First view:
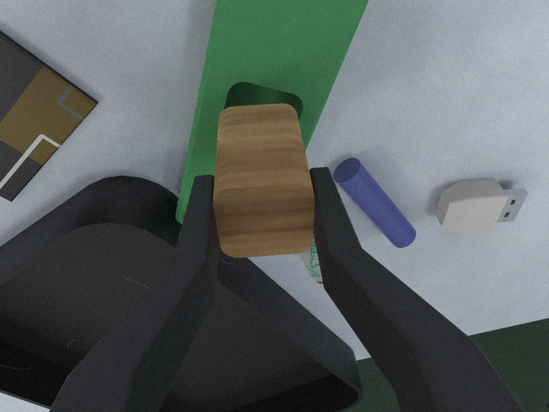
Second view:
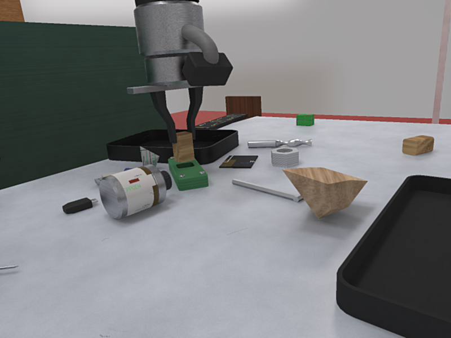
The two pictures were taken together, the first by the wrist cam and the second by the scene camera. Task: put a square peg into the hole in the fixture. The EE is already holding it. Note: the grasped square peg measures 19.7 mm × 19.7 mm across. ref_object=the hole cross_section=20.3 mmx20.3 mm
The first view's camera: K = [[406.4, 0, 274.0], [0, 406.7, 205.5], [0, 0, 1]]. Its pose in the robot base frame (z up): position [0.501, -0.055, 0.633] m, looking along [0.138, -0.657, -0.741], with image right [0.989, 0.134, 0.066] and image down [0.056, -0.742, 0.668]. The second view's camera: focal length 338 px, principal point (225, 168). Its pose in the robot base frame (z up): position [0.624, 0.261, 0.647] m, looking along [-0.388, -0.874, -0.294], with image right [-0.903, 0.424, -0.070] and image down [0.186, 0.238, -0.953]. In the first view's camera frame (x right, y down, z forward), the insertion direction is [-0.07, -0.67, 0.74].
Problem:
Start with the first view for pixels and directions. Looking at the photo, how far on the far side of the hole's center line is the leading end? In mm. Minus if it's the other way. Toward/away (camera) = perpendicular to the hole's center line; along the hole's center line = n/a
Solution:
1.2
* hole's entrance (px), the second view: (185, 165)
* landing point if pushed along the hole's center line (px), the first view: (258, 126)
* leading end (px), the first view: (259, 139)
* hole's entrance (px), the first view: (259, 122)
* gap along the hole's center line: 6.6 mm
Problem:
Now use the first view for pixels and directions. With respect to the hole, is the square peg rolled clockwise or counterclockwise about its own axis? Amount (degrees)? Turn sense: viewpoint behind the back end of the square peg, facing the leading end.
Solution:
19° counterclockwise
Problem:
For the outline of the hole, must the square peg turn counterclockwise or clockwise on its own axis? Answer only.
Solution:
clockwise
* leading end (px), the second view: (184, 159)
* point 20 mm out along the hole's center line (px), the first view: (263, 166)
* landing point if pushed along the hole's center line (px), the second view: (185, 165)
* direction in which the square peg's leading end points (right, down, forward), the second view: [0.07, 0.95, 0.29]
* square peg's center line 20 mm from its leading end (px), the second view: (182, 143)
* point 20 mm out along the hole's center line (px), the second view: (183, 148)
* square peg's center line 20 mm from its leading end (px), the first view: (263, 188)
